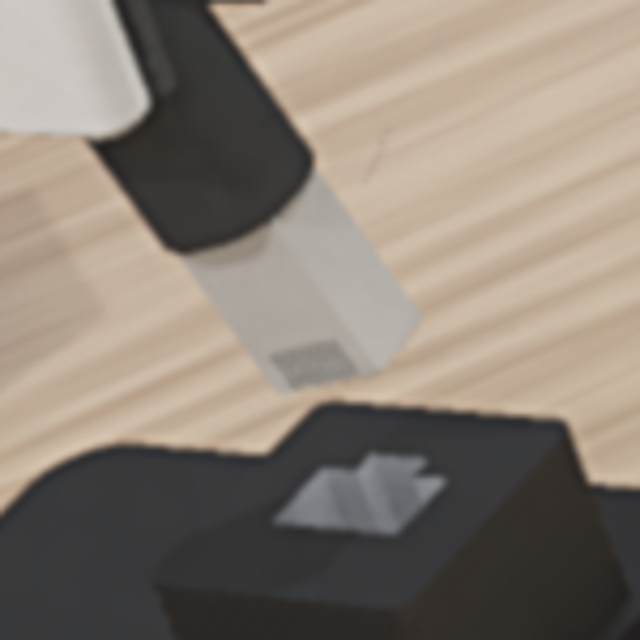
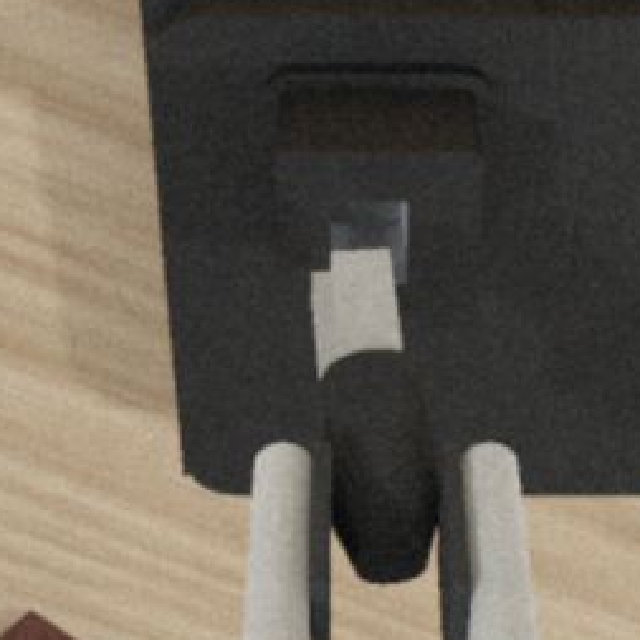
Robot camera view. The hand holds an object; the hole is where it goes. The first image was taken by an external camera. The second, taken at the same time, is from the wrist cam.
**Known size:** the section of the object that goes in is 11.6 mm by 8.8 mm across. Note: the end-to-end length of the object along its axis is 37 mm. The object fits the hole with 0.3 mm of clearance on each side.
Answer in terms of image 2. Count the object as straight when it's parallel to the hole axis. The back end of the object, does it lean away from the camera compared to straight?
Yes
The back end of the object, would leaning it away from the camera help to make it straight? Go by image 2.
No
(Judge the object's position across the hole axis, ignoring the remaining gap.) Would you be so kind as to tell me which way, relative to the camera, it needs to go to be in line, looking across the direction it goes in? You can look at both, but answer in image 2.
Away from the camera
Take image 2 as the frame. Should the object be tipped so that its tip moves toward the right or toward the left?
Its tip should move toward the right.
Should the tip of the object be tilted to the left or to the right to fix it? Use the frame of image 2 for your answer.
The tip should be tilted to the right.
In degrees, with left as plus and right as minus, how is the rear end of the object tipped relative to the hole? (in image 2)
-5°
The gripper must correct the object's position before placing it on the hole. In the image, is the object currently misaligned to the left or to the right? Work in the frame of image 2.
To the left
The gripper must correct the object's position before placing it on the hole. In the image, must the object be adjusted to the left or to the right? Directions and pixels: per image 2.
To the right
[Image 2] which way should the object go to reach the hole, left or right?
right
